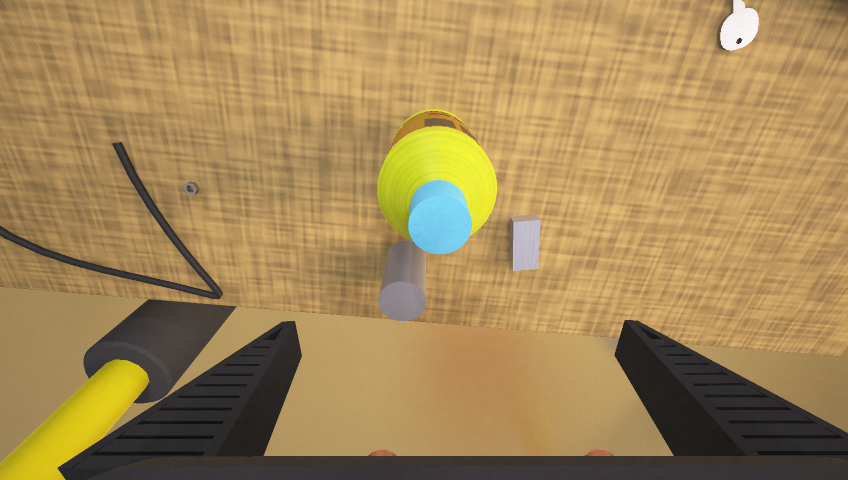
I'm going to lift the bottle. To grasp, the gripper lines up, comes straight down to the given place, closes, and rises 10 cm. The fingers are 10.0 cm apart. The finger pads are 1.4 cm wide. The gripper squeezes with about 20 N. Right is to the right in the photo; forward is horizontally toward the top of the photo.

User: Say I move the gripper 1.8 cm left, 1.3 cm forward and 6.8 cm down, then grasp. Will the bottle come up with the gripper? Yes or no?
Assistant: Yes

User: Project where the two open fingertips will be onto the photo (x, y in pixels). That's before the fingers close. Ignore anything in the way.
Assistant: [303, 218] and [516, 217]
